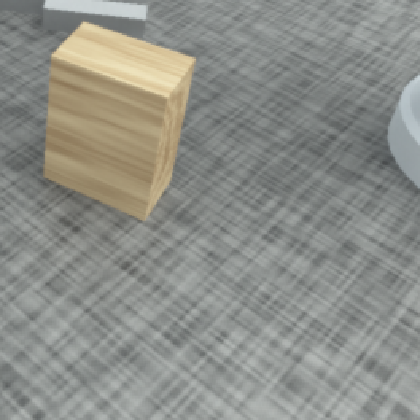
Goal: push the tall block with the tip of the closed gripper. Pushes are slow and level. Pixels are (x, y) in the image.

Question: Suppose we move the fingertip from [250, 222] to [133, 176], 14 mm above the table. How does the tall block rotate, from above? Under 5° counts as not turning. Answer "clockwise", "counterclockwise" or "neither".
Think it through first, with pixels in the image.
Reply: In the image, it goes mostly left.
The center of mass is at [114, 121]. Projected to the push's height, it's at [110, 153].
The push's line passes below the center of mass.
Pushing left, below the center of mass, turns it clockwise.
Answer: clockwise
